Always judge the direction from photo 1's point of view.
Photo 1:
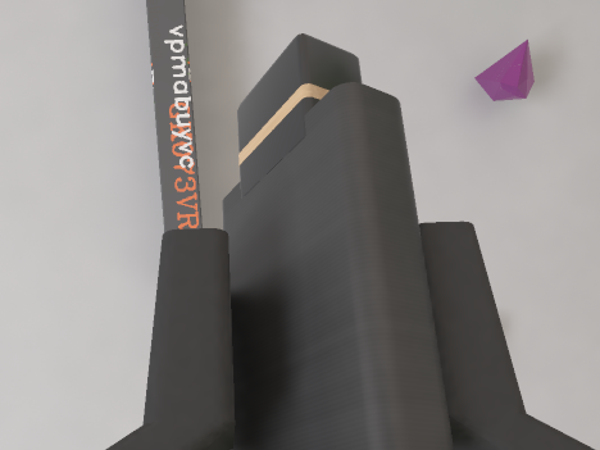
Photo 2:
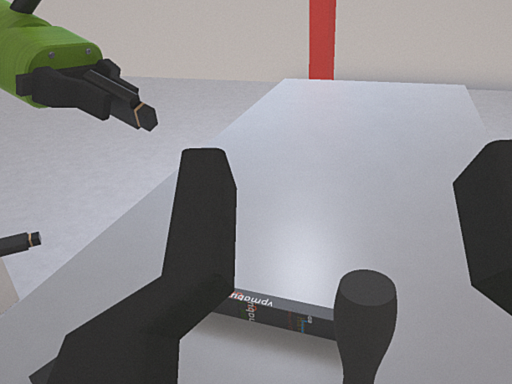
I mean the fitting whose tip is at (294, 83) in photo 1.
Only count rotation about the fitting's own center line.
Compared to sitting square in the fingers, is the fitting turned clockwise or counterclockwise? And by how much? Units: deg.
Clockwise, 28.3°
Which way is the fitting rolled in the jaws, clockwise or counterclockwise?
Clockwise
